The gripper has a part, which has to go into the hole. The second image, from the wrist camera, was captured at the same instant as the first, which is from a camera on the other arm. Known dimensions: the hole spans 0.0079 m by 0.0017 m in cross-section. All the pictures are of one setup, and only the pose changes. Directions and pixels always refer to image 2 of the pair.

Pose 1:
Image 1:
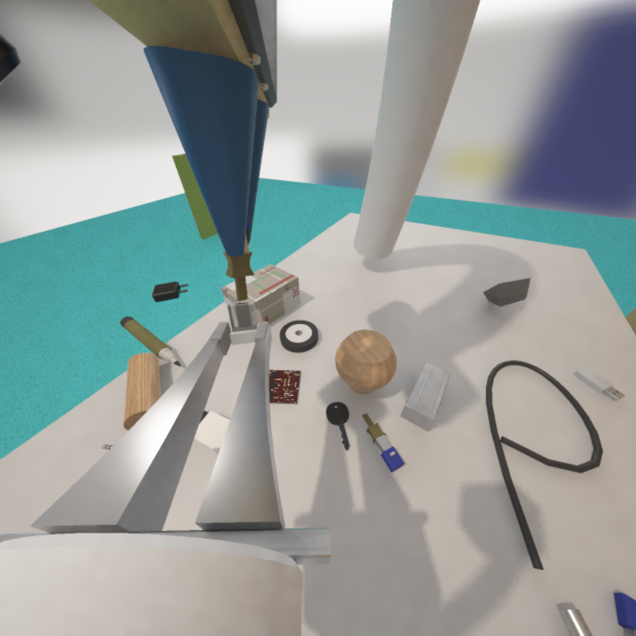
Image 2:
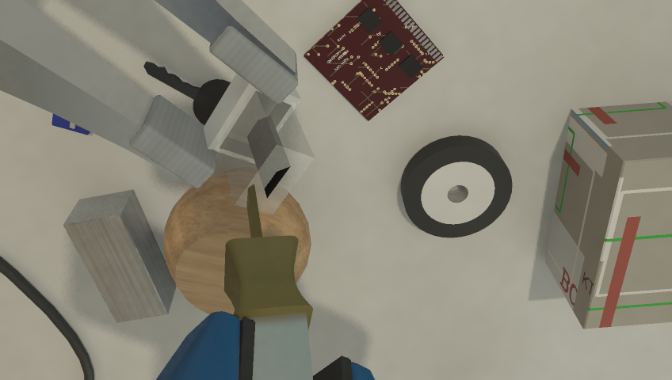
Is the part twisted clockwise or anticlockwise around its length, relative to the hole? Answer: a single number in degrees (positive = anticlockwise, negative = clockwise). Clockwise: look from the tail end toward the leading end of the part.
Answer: 27
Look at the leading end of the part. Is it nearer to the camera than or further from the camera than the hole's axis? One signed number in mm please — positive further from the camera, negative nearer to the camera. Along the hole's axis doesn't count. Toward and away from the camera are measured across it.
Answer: -1.5
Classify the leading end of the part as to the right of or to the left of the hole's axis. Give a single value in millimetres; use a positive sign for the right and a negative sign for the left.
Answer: -4.6

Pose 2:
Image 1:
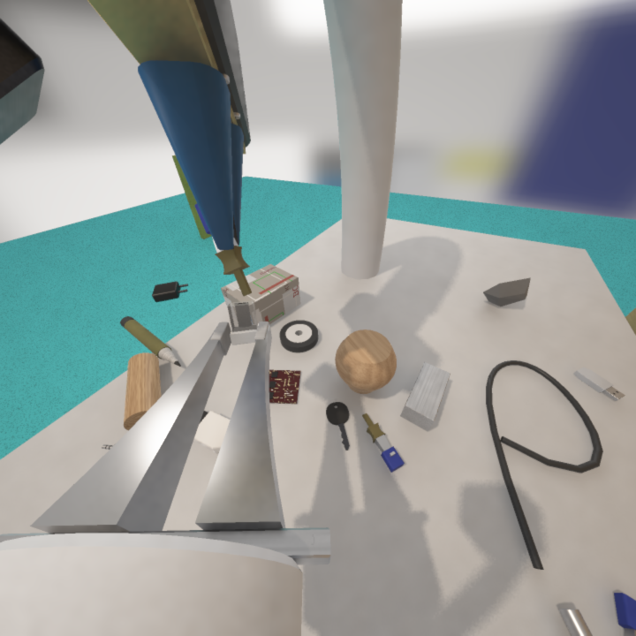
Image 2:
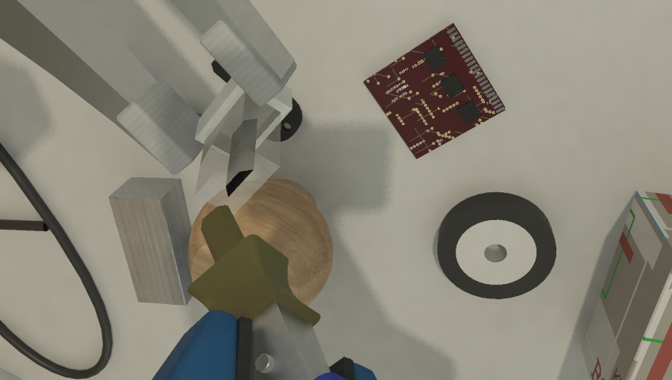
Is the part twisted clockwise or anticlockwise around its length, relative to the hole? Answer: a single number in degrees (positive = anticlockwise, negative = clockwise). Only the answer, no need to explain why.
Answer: -18
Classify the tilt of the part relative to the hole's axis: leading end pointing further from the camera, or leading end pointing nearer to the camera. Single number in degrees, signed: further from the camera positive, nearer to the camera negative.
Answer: 7
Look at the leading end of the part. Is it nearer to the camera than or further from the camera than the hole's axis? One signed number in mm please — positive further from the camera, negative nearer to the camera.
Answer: 3.4
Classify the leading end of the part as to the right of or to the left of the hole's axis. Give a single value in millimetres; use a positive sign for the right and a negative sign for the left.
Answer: -3.4

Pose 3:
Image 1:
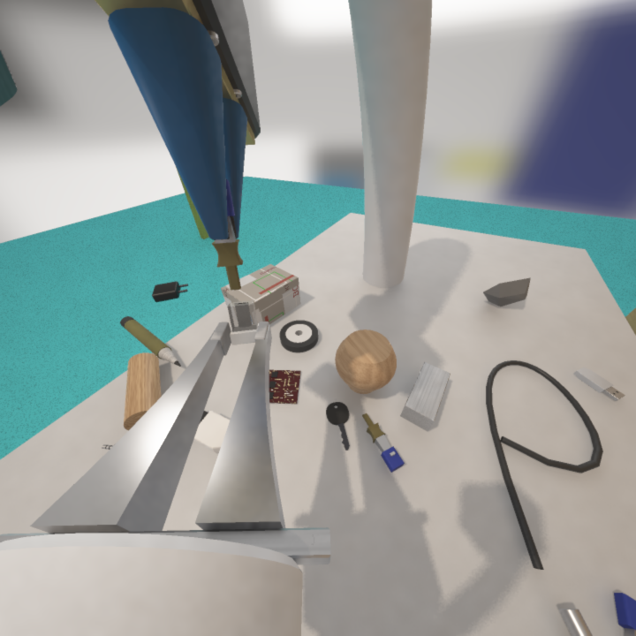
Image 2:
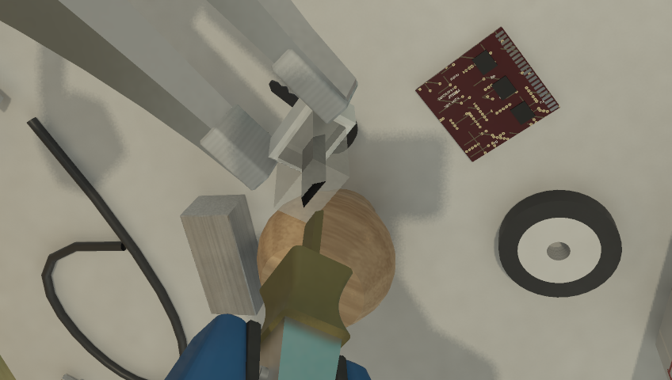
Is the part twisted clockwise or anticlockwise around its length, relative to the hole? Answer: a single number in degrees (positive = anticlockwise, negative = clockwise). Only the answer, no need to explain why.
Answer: 3
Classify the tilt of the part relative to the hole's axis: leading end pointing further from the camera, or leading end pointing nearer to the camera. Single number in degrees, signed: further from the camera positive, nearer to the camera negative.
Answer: 3
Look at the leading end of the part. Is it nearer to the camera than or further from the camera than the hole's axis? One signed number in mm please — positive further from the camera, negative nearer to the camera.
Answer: -1.5
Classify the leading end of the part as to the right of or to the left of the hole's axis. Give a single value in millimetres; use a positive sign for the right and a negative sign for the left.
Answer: 0.4

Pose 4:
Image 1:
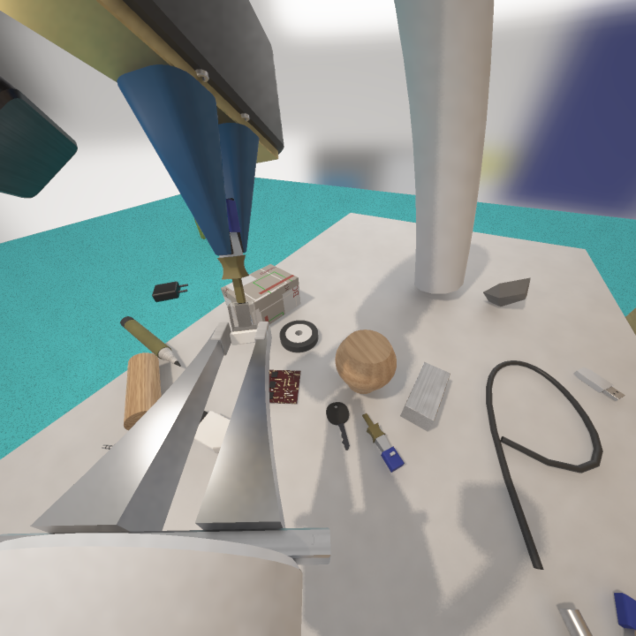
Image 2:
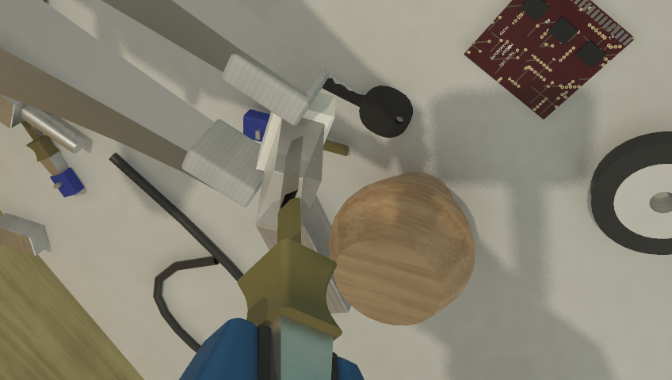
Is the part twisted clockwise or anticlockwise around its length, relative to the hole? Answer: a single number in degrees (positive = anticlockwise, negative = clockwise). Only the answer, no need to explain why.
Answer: -21
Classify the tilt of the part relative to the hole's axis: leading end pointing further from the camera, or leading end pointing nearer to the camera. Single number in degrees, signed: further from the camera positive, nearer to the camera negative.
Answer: 1
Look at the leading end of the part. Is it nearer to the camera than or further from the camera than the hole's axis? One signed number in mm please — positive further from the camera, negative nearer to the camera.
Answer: 0.0
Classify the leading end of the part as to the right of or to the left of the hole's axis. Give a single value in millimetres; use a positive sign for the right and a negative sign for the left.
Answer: 0.0

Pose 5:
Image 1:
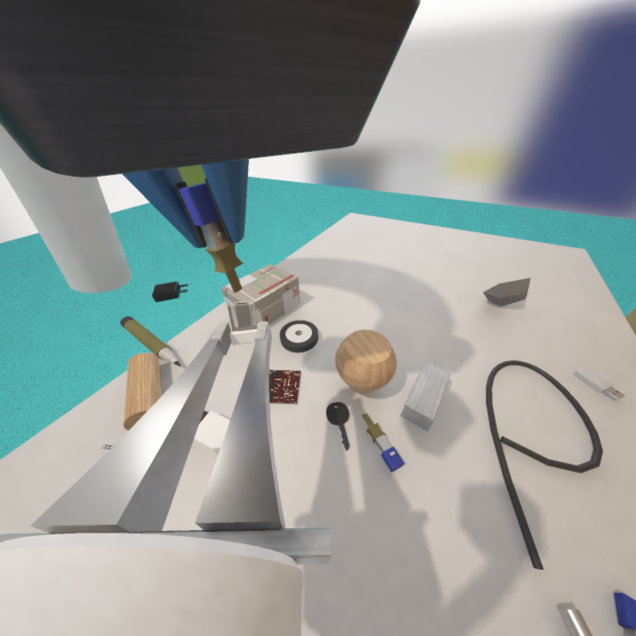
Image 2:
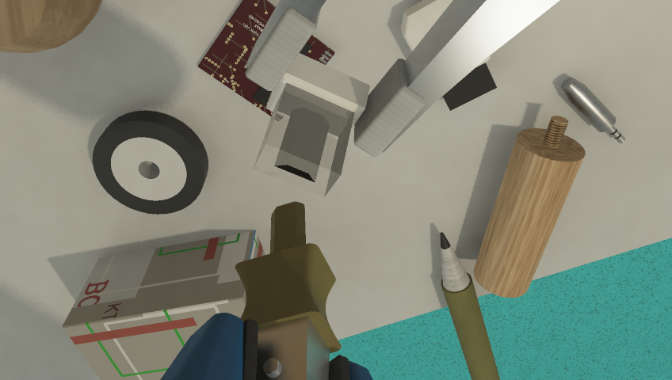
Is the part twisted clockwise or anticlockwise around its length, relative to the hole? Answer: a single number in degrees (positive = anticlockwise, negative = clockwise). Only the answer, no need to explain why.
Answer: 43
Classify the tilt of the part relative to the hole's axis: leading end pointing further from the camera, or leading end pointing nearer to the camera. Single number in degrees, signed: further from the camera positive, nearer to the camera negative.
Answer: 12
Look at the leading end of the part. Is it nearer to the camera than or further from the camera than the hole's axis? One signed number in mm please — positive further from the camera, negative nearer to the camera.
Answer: 0.1
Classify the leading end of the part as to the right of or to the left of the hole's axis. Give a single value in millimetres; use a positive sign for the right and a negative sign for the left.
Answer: 0.0
